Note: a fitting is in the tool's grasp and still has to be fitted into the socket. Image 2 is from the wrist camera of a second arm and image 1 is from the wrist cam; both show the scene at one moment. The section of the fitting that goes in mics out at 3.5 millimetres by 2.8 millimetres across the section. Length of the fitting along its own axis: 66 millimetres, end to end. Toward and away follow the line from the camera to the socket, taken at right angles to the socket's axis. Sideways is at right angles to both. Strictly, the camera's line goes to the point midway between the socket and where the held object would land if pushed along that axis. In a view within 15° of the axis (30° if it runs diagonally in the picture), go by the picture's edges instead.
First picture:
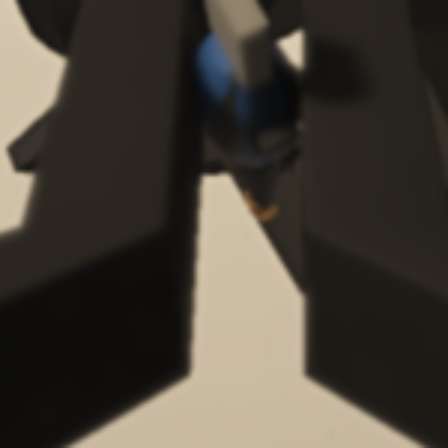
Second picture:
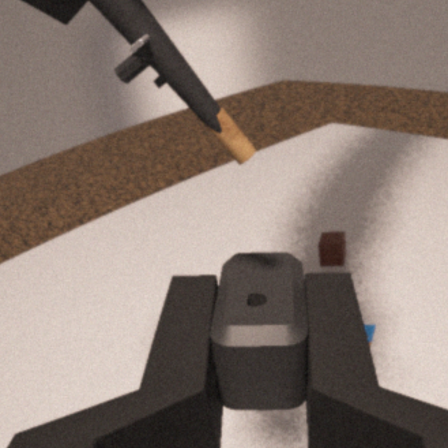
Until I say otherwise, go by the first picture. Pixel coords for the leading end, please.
[262, 206]

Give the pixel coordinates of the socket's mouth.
[358, 189]

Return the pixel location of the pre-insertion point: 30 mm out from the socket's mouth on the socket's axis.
[251, 230]

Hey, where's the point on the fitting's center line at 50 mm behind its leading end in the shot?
[243, 71]

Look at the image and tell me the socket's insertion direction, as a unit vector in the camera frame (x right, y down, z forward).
[0.44, 0.01, 0.90]

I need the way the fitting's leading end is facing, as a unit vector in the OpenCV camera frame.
[-0.01, 0.40, 0.92]

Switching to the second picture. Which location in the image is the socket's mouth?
[254, 299]

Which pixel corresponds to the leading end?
[246, 157]

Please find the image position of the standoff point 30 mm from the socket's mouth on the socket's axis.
[246, 119]

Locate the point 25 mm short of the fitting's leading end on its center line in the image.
[131, 17]

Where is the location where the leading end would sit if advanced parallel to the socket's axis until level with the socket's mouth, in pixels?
[253, 307]

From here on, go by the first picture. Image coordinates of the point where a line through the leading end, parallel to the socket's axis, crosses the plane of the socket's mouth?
[350, 175]

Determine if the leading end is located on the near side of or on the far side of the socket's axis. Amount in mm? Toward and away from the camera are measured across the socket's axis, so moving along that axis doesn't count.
0 mm

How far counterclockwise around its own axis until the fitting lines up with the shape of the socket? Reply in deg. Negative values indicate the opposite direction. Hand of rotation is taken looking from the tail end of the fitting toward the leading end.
4

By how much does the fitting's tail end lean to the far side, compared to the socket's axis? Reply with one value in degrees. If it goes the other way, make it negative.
-33

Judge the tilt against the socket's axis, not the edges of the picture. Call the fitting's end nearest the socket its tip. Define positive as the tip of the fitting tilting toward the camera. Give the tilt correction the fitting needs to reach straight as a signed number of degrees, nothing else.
33

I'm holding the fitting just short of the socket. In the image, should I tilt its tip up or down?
Up
